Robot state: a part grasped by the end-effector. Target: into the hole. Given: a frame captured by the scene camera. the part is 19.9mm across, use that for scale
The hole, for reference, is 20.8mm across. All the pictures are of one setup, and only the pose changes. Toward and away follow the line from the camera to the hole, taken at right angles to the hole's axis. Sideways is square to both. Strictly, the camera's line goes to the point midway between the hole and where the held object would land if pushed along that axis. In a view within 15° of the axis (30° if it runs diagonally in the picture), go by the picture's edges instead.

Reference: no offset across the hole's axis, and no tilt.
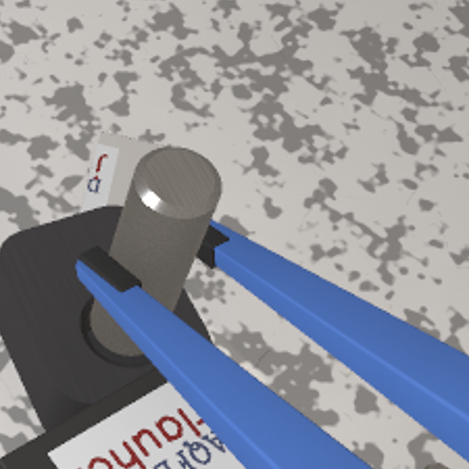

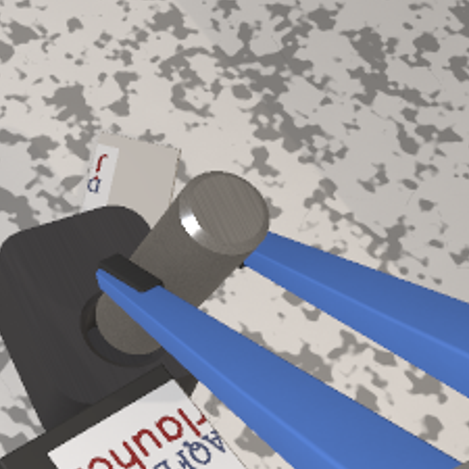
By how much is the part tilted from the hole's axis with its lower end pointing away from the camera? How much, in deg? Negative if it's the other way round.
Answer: 5
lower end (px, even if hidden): x=130, y=320
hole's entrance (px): x=125, y=326

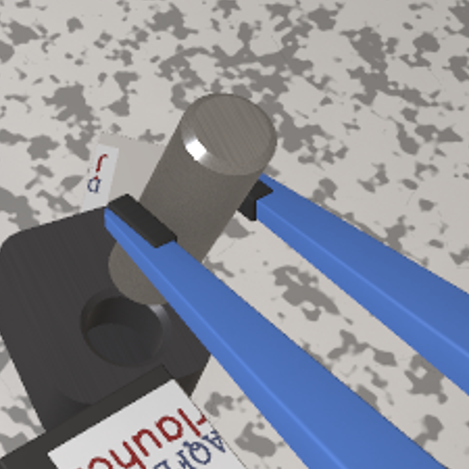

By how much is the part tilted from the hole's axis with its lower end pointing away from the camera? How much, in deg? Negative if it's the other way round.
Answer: 4
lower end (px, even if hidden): x=146, y=272
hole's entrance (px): x=125, y=326

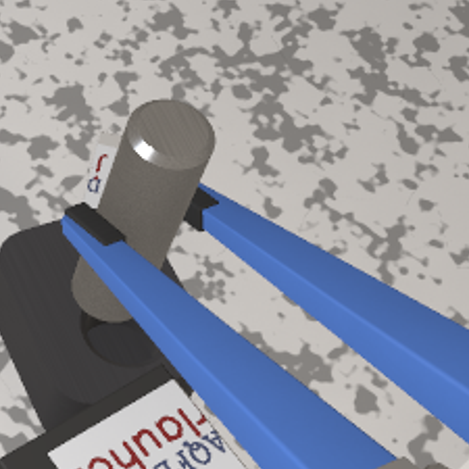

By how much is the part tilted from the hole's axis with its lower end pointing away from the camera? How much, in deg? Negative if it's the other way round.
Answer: -2
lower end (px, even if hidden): x=107, y=293
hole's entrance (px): x=125, y=326

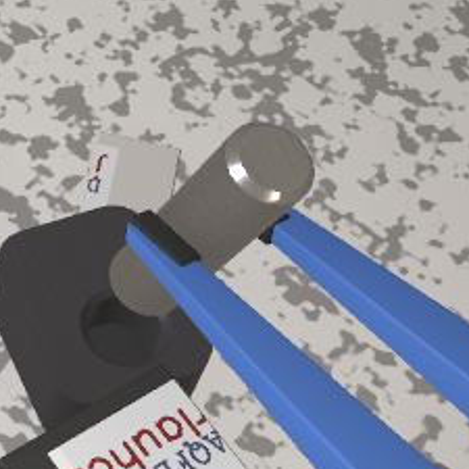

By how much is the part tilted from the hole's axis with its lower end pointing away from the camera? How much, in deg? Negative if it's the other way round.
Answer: 3
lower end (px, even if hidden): x=143, y=282
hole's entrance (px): x=125, y=326

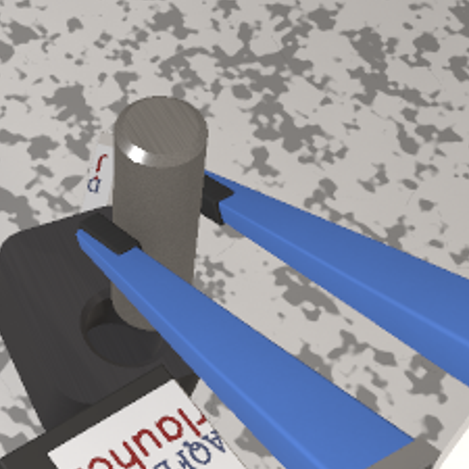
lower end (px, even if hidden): x=150, y=300
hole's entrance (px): x=125, y=326

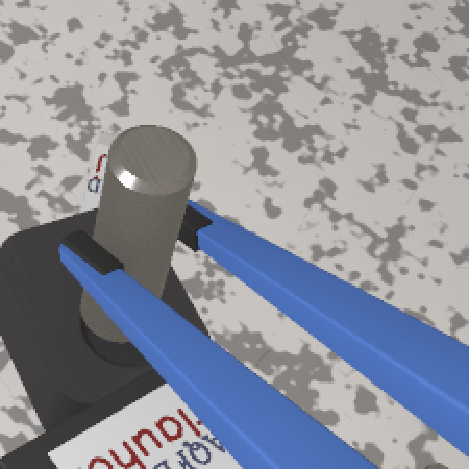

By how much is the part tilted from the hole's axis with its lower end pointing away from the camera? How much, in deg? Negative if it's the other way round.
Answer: 0
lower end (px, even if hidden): x=117, y=313
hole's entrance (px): x=125, y=326
